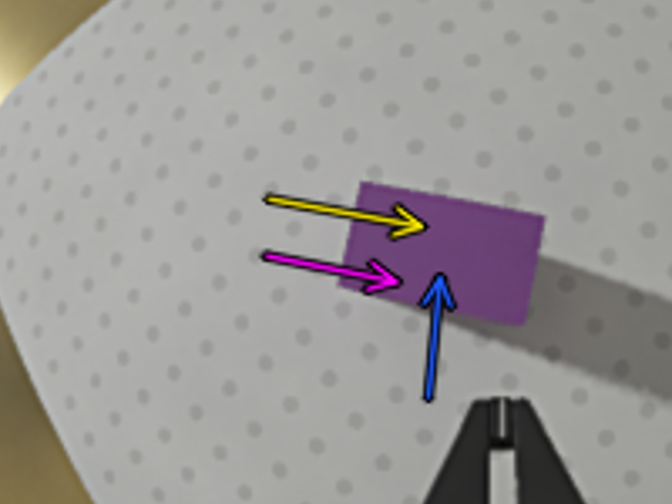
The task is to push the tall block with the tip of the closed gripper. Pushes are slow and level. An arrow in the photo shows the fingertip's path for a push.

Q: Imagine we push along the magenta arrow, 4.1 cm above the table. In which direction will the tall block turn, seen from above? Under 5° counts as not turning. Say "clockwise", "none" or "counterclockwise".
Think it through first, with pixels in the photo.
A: The push goes from (266, 255) to (395, 281).
In the photo, it goes mostly right.
The center of mass is at (450, 265). Projected to the push's height, it's at (448, 261).
The push's line passes below the center of mass.
Pushing right, below the center of mass, turns it counterclockwise.
Answer: counterclockwise
